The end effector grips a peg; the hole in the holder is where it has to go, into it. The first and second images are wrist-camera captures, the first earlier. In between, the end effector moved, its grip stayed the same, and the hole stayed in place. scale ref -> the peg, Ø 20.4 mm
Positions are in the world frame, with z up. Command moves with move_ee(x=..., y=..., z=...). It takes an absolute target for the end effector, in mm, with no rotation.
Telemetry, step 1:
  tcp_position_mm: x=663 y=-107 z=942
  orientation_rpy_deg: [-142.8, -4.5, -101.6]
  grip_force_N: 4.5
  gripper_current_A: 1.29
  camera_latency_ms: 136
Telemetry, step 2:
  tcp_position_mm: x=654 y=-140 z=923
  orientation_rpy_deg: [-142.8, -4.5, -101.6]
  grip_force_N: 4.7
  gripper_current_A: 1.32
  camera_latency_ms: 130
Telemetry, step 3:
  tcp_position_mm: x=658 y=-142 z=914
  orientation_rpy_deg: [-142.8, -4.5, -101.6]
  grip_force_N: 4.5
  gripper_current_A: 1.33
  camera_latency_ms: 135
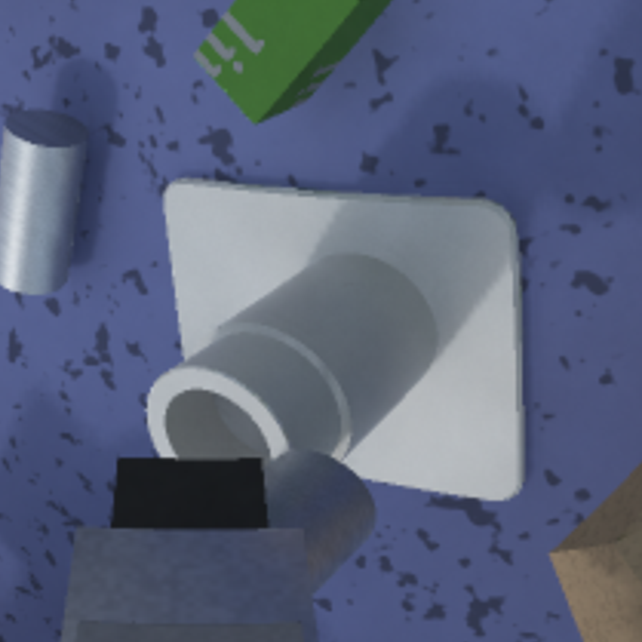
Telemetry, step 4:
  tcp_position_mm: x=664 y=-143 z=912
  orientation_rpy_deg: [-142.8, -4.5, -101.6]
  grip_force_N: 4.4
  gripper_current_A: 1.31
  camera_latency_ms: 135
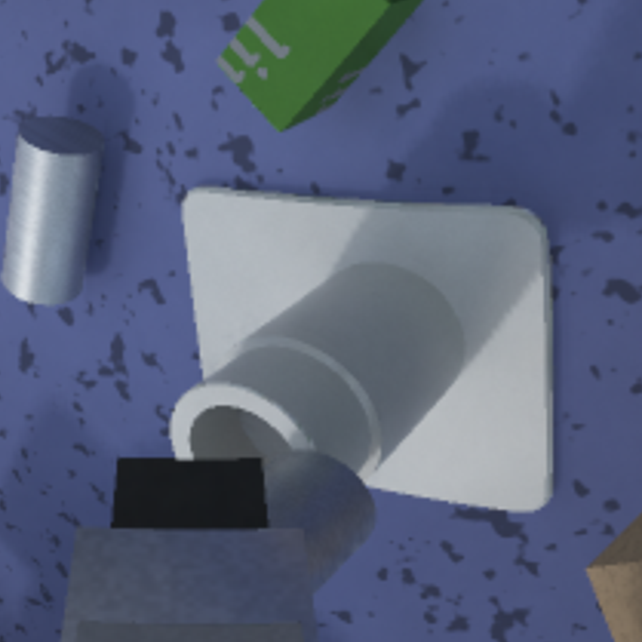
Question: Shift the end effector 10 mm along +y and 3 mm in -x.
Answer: move_ee(x=661, y=-133, z=912)
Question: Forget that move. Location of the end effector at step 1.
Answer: x=663 y=-107 z=942
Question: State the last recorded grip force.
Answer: 4.4 N
